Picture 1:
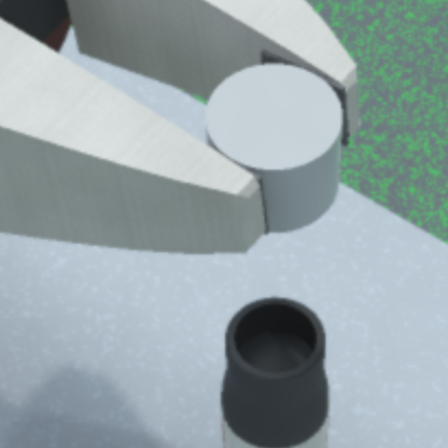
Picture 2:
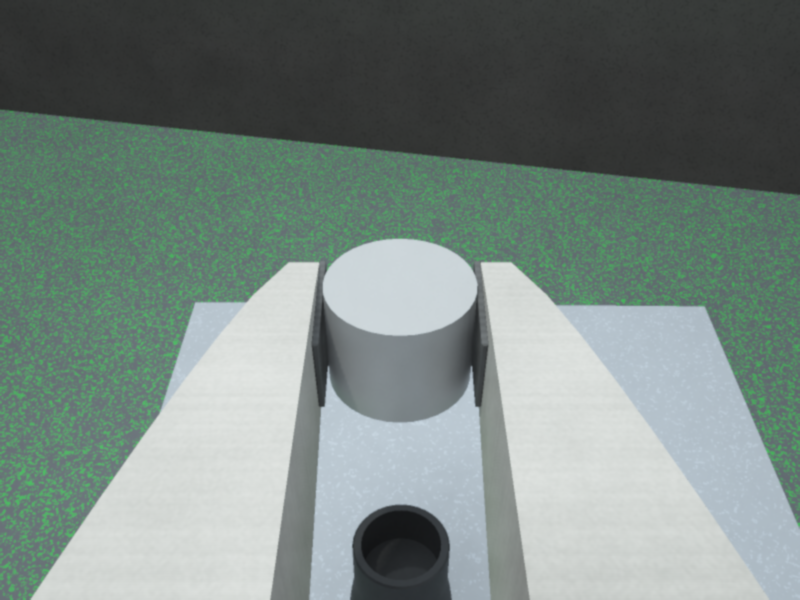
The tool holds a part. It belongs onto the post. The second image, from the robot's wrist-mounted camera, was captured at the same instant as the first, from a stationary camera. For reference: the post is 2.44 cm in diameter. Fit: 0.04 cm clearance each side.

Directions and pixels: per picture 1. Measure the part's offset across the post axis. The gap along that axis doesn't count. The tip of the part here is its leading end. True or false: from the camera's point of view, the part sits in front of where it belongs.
False
